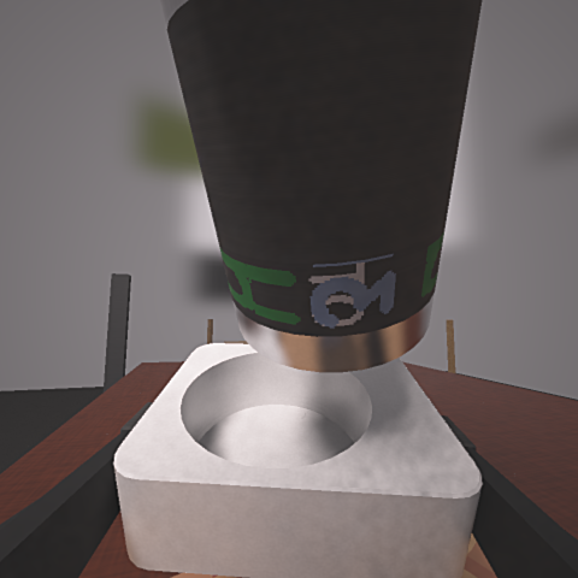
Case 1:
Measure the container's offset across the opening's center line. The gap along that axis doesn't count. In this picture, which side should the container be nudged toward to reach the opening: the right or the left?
It should be nudged toward the left.
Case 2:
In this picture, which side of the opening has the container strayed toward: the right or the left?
It has strayed toward the right.
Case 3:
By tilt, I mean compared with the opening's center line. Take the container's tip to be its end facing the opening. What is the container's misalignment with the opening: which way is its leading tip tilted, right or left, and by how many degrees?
Right, 6.3 degrees
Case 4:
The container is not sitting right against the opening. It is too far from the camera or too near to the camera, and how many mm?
Too near to the camera, by 7.1 mm.
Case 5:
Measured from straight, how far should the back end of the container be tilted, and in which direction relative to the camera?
16.7°, away from the camera
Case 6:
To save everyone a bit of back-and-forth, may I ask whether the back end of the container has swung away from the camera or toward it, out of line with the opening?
Toward
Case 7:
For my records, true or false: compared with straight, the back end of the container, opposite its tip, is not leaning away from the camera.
True
